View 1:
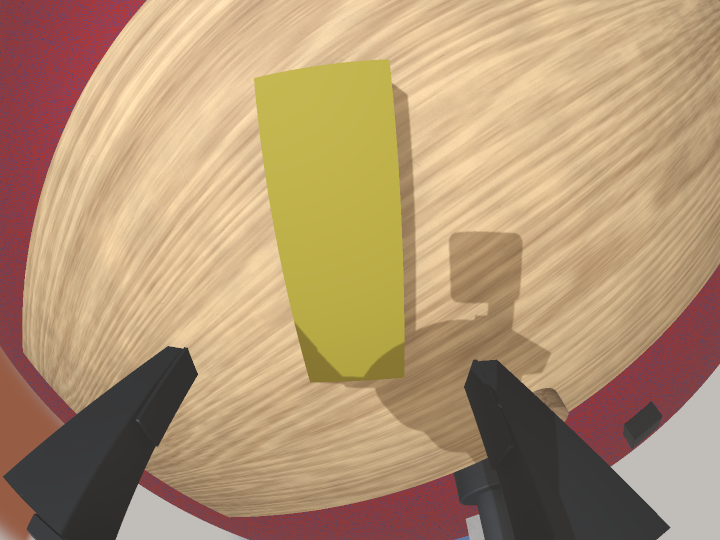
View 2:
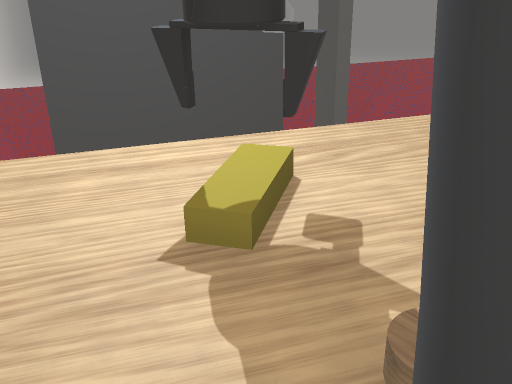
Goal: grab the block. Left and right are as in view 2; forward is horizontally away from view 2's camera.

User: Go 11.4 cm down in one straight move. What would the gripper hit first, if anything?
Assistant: The table
